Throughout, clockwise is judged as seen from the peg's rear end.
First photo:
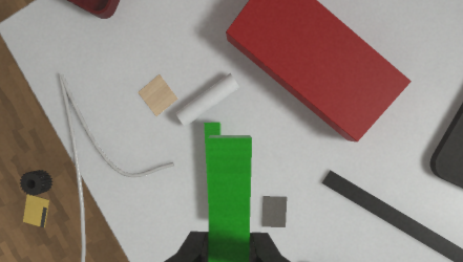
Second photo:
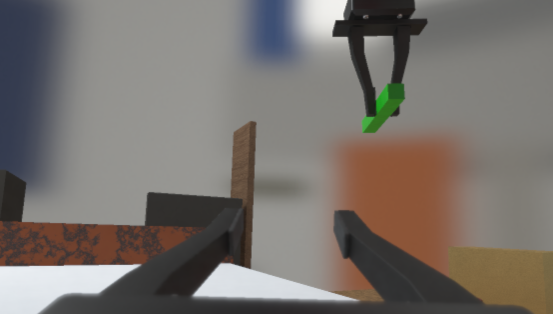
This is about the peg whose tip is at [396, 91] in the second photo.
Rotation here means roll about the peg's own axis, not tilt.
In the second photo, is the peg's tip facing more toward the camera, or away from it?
toward
